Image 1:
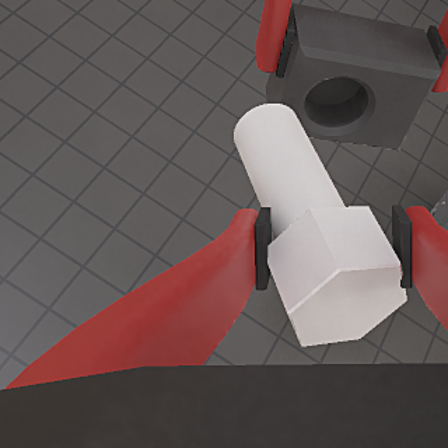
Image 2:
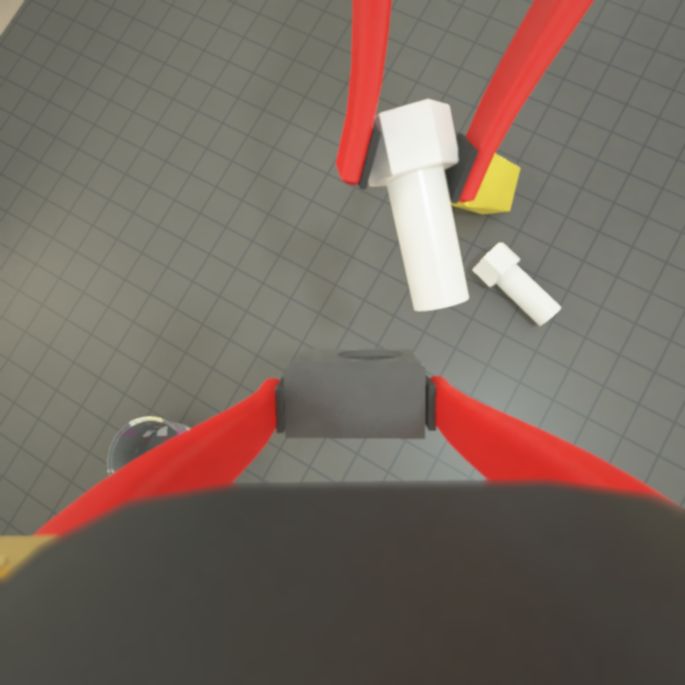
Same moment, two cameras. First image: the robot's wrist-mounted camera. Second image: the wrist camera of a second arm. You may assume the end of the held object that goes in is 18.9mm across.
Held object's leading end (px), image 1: (266, 130)
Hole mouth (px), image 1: (337, 107)
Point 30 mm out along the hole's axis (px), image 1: (352, 175)
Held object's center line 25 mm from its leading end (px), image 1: (294, 190)
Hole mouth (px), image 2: (370, 354)
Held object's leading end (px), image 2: (441, 303)
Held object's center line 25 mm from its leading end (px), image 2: (426, 232)
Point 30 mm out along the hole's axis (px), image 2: (370, 270)
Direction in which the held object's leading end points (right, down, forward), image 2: [0.24, 0.95, 0.18]
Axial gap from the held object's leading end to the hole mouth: 17.9 mm
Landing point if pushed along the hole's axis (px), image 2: (440, 354)
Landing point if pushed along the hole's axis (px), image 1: (262, 90)
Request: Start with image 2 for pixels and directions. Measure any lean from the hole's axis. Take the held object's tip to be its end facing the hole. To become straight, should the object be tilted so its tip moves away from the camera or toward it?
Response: It should be tilted so its tip moves toward the camera.
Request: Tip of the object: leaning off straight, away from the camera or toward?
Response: Away
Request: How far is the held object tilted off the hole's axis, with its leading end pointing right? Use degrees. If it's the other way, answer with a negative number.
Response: 12
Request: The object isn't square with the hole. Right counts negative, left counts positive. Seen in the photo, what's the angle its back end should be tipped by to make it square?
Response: -12°
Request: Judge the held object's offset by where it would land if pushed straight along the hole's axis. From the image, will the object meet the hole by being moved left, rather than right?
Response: Yes
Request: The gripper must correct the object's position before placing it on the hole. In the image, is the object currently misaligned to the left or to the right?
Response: To the right
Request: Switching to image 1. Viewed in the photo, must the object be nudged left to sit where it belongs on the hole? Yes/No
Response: No
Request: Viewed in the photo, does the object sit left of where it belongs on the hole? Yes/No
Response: Yes
